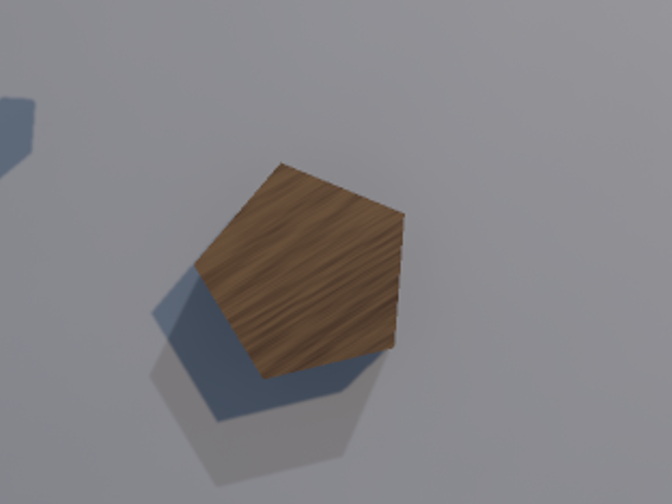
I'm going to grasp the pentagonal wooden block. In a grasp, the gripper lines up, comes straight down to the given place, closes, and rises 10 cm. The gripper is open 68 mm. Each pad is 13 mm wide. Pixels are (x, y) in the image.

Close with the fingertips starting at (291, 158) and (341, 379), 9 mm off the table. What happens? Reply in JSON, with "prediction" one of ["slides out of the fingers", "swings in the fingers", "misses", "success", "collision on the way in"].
{"prediction": "success"}
